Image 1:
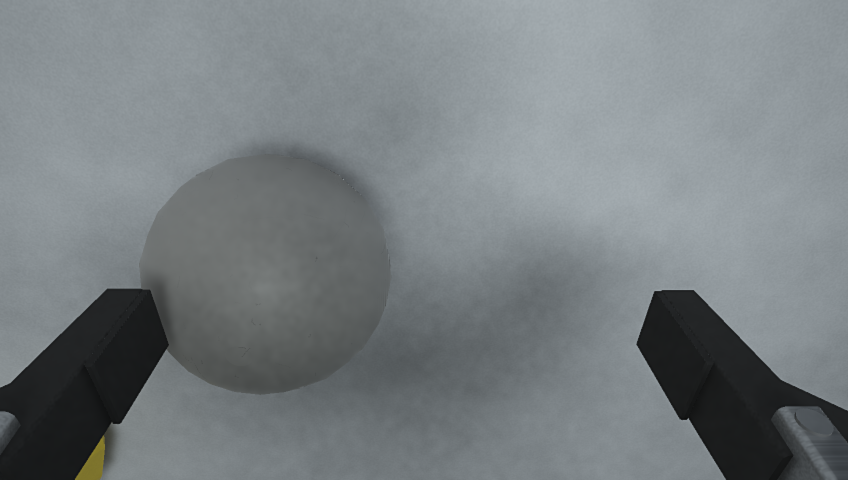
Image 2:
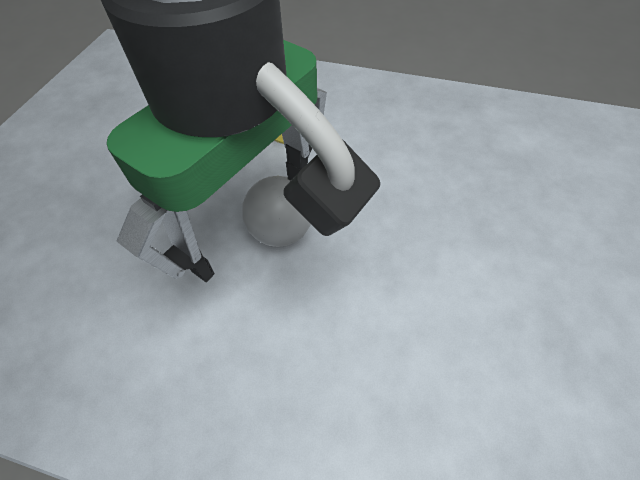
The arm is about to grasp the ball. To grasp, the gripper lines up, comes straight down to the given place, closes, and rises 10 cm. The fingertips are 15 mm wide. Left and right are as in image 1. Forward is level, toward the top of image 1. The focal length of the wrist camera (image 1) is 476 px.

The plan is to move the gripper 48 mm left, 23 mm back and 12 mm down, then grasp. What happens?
It slips out of the fingers as they lift.
